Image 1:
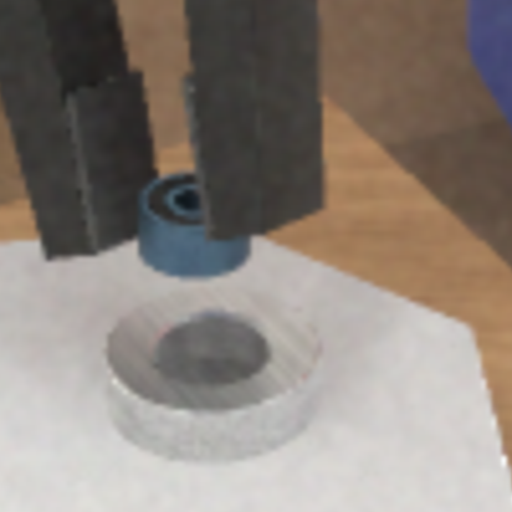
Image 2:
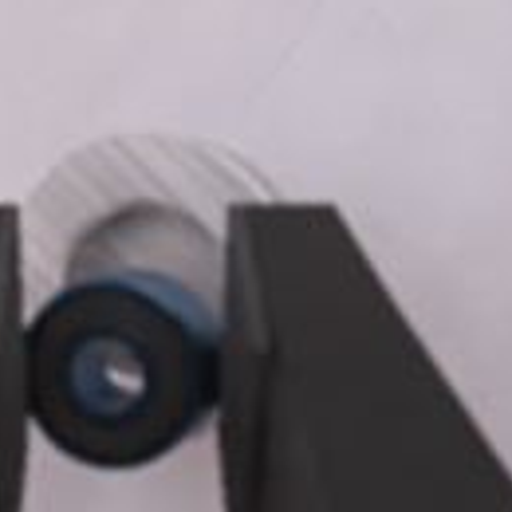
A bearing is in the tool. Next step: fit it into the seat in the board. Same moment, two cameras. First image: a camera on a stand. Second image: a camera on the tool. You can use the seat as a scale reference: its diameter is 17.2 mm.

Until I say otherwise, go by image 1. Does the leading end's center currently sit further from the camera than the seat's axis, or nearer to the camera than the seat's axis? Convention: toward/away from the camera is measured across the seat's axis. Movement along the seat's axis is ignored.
Further
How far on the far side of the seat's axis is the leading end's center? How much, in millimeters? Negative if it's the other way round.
6.1
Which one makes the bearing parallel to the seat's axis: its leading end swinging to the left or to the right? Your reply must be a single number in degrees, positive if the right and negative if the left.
3.2
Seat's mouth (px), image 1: (211, 348)
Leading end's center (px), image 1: (194, 248)
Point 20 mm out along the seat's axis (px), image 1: (207, 235)
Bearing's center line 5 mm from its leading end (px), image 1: (194, 219)
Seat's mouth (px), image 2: (140, 294)
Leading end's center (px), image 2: (138, 360)
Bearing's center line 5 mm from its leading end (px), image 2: (119, 369)
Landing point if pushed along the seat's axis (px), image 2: (177, 346)
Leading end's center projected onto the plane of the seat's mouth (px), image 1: (196, 324)
